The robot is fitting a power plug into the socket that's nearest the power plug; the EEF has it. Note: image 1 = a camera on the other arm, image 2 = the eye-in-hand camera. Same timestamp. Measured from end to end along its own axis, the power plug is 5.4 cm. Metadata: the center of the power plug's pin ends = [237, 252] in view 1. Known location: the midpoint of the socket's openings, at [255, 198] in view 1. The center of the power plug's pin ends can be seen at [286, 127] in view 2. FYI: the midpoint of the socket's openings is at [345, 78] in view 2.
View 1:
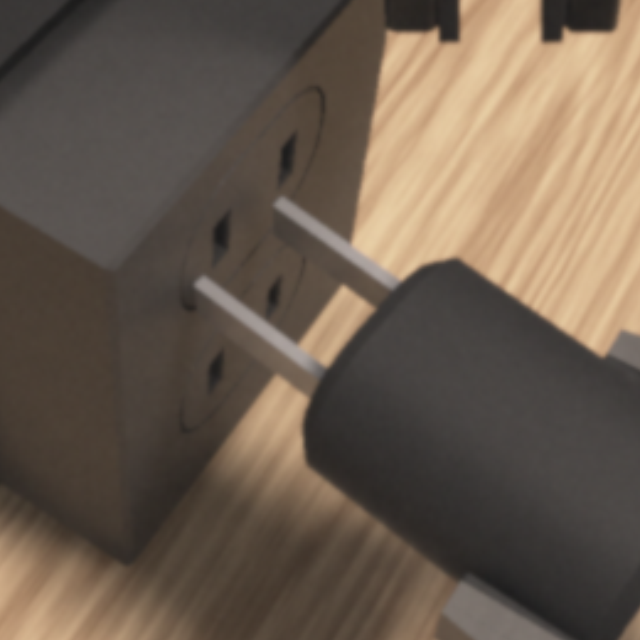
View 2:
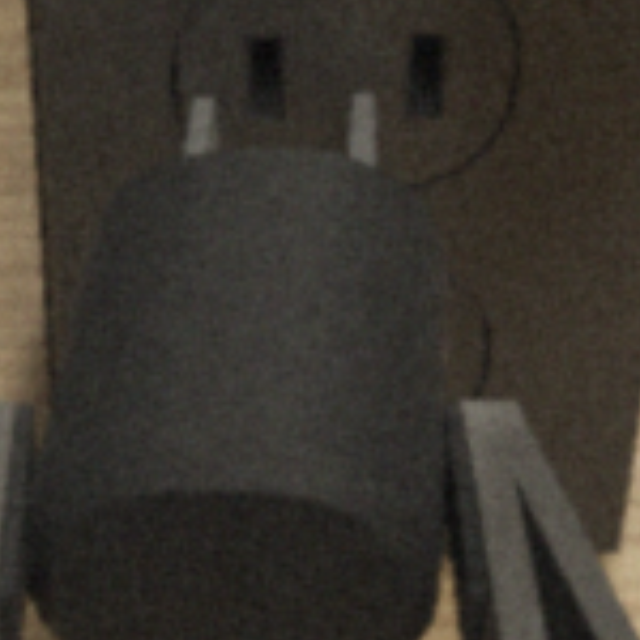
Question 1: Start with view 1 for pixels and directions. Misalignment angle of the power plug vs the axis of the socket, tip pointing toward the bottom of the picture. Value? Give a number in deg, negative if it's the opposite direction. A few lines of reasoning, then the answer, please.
Tip at [237, 252]
30 mm back along its center line: [462, 418]
If it were straight, that would be at [480, 394]
The difference has a component of 28.8 px toward the bottom of the picture
At about 9.89 px/mm, that's 28.8 / 9.89 = 2.9 mm
Its tail end leans asin(2.9 / 30) = 6° that way, so its tip points toward the top of the picture
Answer: -6
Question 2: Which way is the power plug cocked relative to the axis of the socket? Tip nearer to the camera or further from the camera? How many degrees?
Further, 4°
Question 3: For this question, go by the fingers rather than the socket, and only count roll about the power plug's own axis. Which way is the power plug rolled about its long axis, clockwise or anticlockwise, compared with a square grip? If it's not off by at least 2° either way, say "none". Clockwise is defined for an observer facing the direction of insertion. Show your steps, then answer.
Across its tip, its midline runs from [192, 297] to [279, 209]
Square in the fingers, that would run from [192, 295] to [279, 212]
So it's rolled about 5° anticlockwise
Answer: Anticlockwise
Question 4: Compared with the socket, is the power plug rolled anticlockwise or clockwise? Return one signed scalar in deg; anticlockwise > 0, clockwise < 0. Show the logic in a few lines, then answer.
Across its tip, its midline runs from [192, 297] to [279, 209]
Matched to the socket, that would run from [192, 295] to [279, 212]
So it's rolled about 5° anticlockwise
Answer: 5
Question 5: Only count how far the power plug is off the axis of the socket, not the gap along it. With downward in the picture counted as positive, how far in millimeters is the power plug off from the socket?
+6.0 mm
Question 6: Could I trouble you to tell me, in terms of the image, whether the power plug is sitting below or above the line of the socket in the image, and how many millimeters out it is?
Below, 6.0 mm
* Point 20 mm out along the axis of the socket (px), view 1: [415, 289]
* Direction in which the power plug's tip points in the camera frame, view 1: [-0.77, -0.54, 0.34]
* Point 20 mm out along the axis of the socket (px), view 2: [365, 224]
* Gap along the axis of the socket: 1.0 mm
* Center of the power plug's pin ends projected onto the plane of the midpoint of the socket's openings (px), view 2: [285, 120]
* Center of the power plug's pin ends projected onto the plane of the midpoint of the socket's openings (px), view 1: [229, 248]
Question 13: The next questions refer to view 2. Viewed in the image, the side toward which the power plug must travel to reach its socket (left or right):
Right
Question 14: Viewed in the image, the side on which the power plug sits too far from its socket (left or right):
Left
